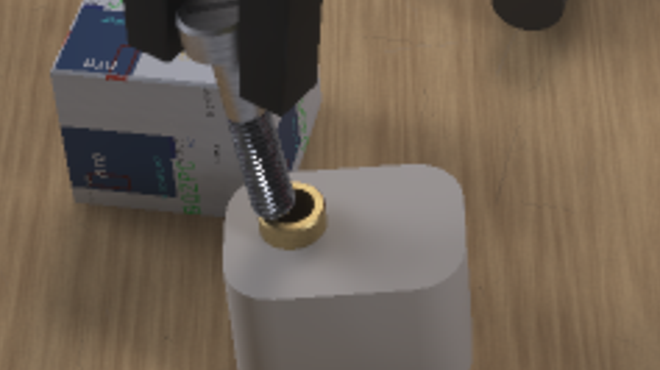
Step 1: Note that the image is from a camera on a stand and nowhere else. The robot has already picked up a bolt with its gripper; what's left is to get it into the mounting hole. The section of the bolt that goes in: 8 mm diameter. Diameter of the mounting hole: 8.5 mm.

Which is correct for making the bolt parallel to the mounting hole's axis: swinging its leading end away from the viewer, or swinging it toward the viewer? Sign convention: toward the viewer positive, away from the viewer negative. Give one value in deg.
-6

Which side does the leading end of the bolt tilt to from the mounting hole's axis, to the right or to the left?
Right

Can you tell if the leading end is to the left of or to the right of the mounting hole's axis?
Left

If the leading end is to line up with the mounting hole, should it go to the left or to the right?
Right

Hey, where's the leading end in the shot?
(274,204)

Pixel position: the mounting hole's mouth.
(291,205)

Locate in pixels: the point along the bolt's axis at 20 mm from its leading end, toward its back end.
(250,119)

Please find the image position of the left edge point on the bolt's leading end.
(253,210)

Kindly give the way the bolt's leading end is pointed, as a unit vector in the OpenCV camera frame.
[0.13, 0.85, 0.51]

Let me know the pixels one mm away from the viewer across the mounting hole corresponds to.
4.1

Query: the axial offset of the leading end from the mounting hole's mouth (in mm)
0.7

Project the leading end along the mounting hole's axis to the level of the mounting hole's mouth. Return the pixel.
(274,207)

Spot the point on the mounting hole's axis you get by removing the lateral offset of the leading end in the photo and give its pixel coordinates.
(290,203)

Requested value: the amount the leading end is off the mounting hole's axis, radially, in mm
2.9
